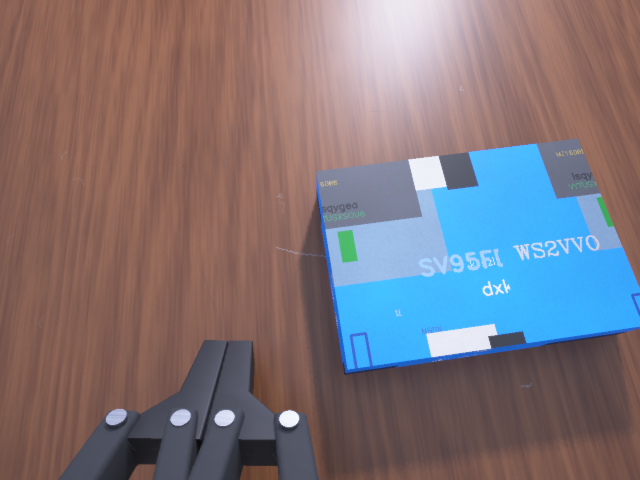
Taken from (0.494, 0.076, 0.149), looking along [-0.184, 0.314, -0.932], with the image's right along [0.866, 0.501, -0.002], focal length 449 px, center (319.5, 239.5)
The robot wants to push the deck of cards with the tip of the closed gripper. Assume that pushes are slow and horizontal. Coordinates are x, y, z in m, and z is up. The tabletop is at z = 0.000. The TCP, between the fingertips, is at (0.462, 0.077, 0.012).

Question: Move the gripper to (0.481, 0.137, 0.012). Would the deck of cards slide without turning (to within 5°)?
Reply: No.

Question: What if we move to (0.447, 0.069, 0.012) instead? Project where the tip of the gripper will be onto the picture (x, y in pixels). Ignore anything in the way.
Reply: (171, 351)
